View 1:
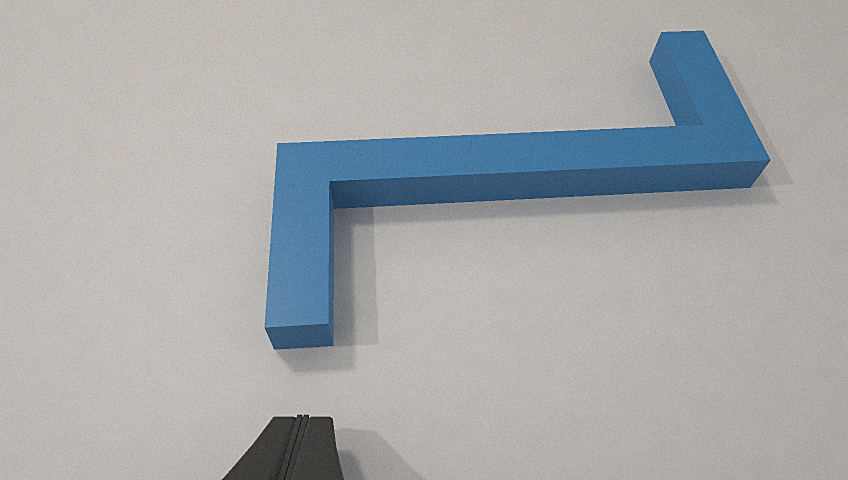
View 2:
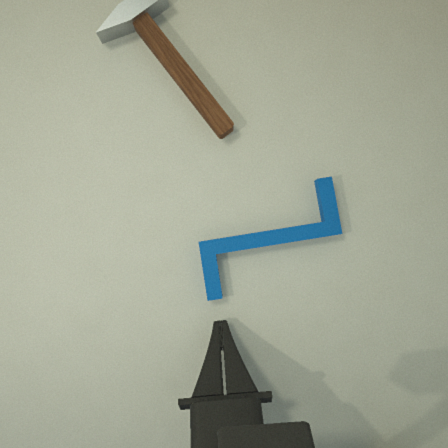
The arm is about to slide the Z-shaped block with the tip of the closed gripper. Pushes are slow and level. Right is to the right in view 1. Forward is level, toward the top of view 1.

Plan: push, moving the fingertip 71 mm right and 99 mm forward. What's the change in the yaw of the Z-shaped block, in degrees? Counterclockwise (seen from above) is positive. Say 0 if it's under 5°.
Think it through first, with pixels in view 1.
The push goes from [304, 429] to [548, 136].
In view 1, it goes mostly up.
The center of mass is at [521, 166].
The push's line passes through the center of mass.
Pushing up, through the center of mass, slides it with almost no turn.
Answer: 0
